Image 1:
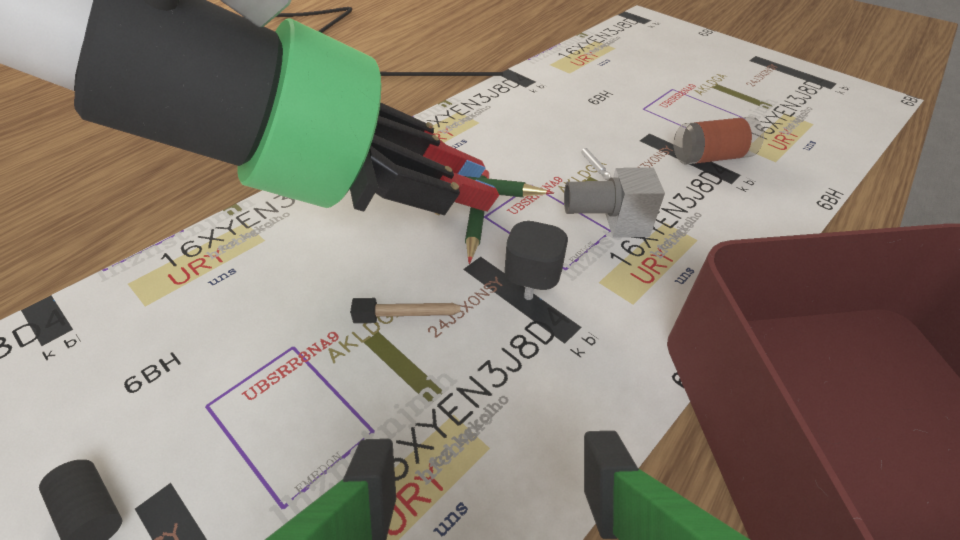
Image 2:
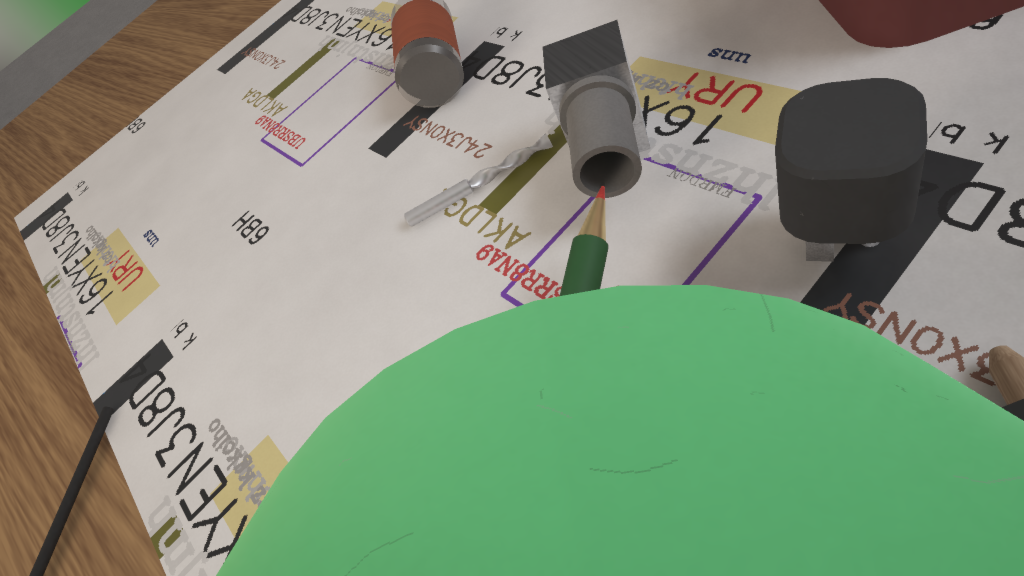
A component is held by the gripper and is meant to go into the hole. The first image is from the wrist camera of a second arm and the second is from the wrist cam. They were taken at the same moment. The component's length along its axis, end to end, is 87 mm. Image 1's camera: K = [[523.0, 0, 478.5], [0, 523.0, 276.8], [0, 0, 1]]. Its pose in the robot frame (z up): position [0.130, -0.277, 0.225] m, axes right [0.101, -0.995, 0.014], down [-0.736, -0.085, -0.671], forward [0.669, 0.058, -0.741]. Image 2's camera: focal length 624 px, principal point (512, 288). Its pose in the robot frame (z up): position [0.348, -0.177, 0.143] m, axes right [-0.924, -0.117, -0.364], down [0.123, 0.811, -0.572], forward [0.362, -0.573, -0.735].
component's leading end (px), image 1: (554, 192)
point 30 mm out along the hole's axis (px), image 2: (619, 252)
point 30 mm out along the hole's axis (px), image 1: (517, 198)
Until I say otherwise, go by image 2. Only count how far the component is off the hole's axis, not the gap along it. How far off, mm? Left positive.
1.7 mm
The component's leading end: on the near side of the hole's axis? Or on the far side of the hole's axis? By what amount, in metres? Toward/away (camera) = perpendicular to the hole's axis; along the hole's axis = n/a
near side, 0.0026 m
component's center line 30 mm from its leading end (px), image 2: (581, 283)
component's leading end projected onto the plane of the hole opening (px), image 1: (567, 192)
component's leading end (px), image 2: (603, 186)
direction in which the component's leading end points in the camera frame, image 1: [0.96, 0.14, -0.25]
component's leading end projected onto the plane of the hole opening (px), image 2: (600, 167)
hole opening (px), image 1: (566, 197)
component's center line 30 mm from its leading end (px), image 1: (506, 188)
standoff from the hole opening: 0.0080 m
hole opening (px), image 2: (607, 172)
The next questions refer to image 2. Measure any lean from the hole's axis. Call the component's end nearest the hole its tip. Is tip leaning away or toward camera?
toward
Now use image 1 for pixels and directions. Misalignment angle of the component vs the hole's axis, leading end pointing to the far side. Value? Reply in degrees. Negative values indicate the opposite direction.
-18
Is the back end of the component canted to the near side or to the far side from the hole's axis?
far side
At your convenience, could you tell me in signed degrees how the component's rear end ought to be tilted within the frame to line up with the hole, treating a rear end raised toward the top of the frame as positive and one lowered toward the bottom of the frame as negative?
-7°
